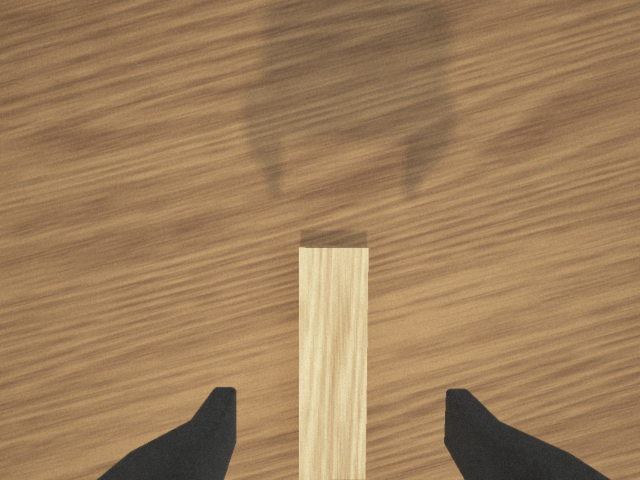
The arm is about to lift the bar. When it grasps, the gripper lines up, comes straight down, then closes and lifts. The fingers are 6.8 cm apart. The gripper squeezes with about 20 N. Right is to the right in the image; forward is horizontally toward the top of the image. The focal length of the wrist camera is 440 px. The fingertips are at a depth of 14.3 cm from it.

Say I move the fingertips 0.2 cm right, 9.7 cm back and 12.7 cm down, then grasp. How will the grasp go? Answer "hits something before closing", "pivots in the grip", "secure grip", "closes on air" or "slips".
secure grip

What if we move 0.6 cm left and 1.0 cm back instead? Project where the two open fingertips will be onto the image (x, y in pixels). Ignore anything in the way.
[217, 447] and [424, 448]

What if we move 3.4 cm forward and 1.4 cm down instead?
[242, 302] and [435, 304]
